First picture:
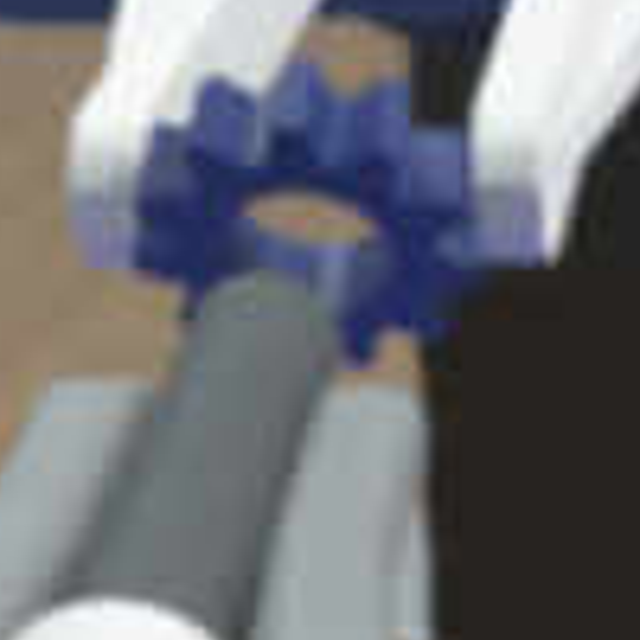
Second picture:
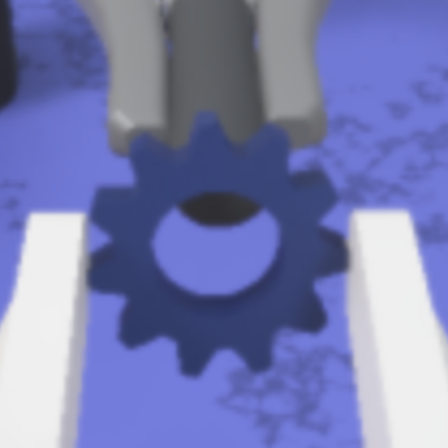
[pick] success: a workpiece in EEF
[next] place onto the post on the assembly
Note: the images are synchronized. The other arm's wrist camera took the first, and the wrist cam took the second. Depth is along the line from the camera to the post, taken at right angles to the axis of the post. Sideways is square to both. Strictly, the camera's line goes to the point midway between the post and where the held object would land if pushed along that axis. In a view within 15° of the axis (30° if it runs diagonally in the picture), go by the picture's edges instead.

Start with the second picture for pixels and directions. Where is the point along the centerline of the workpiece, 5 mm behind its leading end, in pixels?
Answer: (217, 248)
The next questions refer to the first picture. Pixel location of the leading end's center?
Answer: (303, 256)
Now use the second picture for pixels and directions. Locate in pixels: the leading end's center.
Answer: (215, 235)
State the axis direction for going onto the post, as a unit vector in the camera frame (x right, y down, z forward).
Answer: [0.04, -0.43, 0.90]
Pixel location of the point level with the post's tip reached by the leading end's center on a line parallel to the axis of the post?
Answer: (212, 180)
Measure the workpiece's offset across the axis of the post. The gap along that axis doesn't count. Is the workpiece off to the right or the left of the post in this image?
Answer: The left
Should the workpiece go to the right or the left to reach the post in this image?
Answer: The right
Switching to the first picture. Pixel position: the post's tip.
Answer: (268, 337)
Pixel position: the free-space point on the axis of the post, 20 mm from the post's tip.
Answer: (315, 216)
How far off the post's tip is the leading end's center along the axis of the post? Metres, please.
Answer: 0.0100 m
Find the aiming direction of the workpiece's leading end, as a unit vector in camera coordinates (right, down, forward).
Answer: [-0.02, 0.72, -0.69]
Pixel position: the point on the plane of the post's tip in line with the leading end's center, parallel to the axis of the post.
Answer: (279, 320)
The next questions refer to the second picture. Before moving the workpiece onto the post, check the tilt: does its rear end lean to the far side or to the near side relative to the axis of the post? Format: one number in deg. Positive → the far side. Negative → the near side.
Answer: -20
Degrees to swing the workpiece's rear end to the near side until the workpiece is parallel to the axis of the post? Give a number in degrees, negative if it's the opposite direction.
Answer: -20
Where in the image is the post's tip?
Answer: (221, 191)
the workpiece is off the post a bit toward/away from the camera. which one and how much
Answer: toward, 1.4 mm
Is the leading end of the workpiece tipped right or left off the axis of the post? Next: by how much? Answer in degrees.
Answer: 1 degree left
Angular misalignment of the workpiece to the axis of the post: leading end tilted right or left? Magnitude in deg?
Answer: 1 degree left
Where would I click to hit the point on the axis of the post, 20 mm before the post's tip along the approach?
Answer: (227, 307)
